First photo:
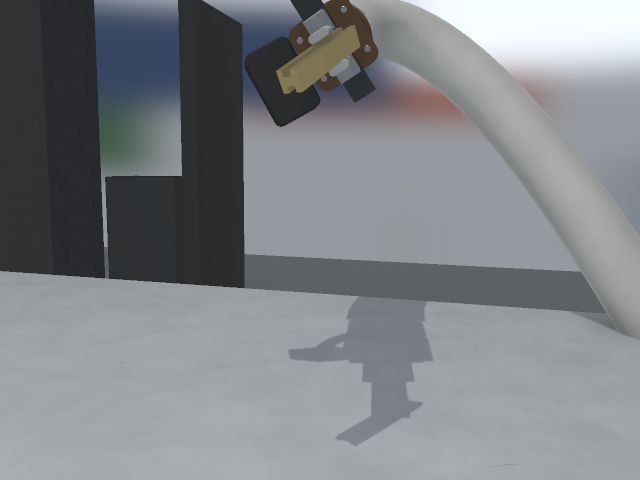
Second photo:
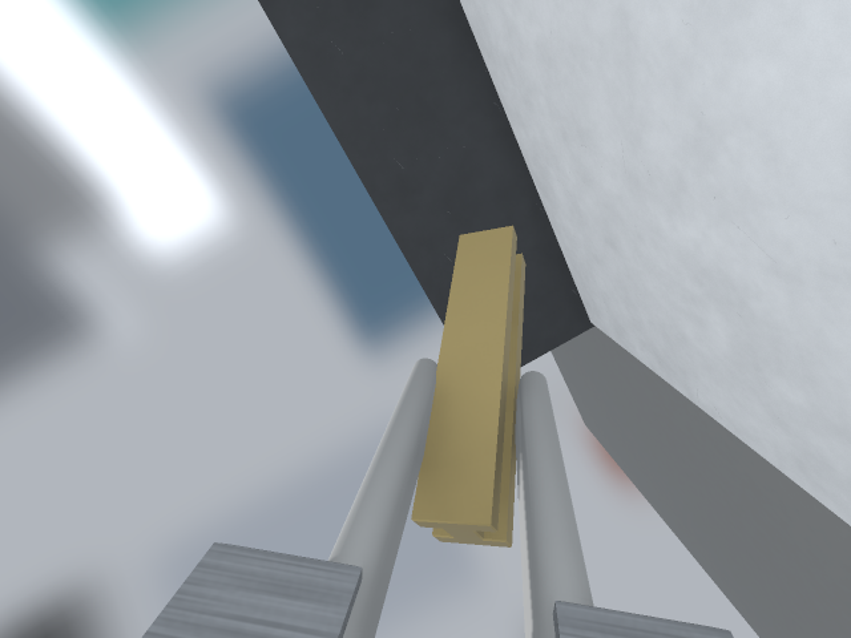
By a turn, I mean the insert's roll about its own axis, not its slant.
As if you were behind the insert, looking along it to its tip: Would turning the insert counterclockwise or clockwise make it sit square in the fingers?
clockwise

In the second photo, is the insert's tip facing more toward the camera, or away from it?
away
